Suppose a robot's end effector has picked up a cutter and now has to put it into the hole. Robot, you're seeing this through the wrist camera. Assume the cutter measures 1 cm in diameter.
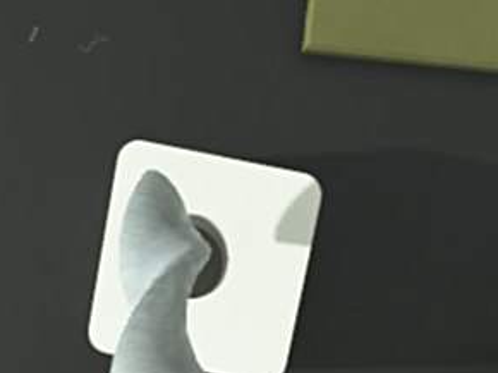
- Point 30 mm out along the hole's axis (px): (196,242)
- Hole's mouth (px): (190,256)
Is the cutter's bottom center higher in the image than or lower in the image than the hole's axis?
Higher
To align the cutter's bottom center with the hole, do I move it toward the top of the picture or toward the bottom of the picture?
Down
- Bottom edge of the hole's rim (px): (189,299)
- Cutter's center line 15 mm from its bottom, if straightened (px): (164,193)
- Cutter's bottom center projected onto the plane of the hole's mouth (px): (165,214)
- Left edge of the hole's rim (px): (148,256)
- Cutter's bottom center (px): (165,207)
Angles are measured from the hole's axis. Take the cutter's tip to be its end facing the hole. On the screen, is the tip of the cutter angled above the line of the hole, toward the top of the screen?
Yes
